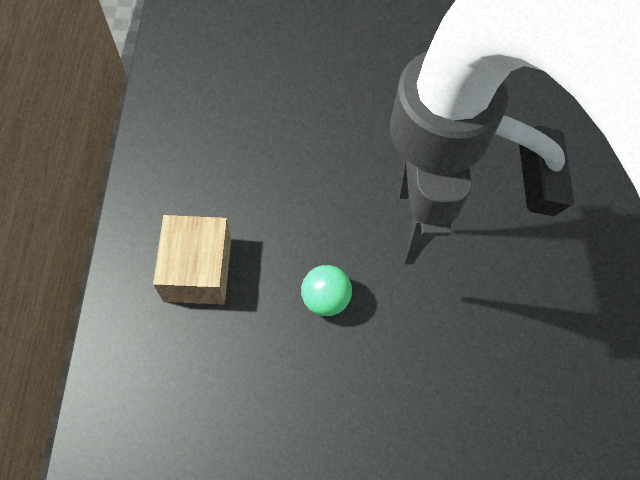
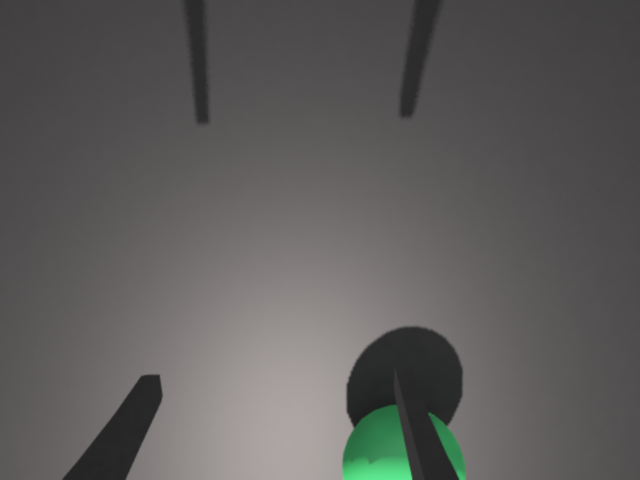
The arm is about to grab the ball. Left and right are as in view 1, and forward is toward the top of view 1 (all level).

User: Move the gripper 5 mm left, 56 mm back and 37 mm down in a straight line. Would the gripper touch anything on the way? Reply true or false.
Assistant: false
